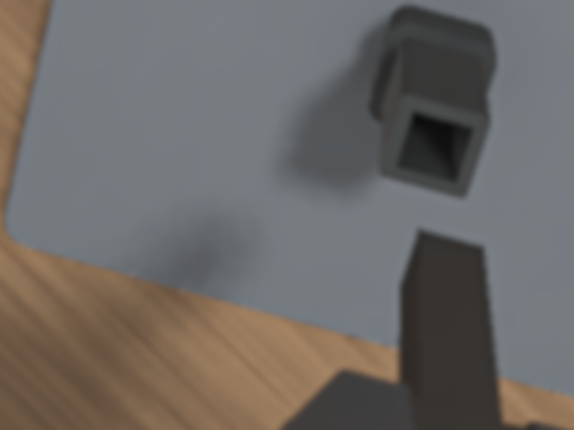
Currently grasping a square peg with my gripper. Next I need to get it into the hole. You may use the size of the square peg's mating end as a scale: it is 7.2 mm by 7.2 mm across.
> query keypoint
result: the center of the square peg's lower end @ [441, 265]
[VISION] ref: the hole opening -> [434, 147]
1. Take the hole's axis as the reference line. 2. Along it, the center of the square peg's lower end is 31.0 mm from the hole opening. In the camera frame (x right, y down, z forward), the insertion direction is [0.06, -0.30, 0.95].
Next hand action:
It's lined up and straight, so slide it straight in.
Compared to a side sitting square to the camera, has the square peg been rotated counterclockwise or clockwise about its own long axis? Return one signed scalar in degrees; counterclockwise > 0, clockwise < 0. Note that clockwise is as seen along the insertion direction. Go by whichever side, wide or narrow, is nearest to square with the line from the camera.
-19
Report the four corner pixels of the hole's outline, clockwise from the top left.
[413, 110], [474, 127], [456, 183], [395, 167]
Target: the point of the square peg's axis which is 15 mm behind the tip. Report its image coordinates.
[444, 340]
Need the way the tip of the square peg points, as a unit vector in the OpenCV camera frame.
[0.06, -0.30, 0.95]
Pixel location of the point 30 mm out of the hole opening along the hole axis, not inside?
[438, 259]
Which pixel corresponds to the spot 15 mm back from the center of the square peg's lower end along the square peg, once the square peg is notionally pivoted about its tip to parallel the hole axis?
[444, 340]
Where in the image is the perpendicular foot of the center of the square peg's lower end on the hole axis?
[438, 264]
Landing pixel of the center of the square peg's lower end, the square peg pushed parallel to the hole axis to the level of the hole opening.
[437, 148]
